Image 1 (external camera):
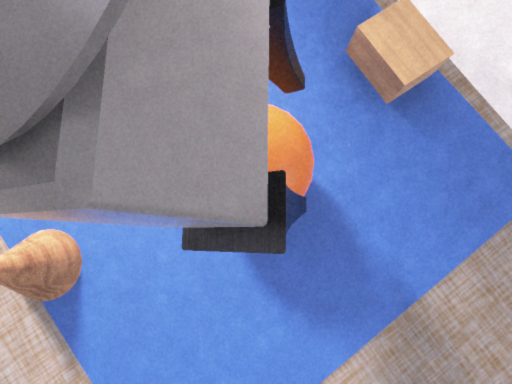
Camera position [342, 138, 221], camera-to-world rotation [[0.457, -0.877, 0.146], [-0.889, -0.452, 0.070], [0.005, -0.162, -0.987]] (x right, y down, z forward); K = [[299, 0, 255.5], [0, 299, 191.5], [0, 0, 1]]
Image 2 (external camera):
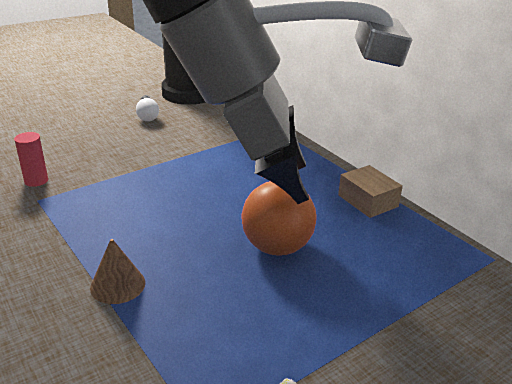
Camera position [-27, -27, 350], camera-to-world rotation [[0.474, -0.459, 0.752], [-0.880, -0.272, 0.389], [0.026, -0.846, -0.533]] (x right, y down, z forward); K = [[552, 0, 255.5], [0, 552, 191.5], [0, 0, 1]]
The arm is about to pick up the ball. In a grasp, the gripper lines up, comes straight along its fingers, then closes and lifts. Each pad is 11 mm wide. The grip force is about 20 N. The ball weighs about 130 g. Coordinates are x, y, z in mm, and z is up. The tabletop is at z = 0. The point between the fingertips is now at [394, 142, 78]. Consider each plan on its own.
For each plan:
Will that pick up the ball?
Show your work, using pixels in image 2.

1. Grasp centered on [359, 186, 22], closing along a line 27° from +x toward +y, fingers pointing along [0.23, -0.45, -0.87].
Open fingertips: [241, 253] and [244, 219]
Their height above the table: 22 mm
Way in: a finger hits the ball at [247, 214].
Answer: No

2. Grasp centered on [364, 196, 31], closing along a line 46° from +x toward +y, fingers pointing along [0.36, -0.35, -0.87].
Open fingertips: [229, 207] and [245, 238]
Their height above the table: 31 mm
Way in: clear.
The fingers overlap it by 5 mm from their tips.
They only catch its edge, so the first finger pushes it aside.
Answer: No
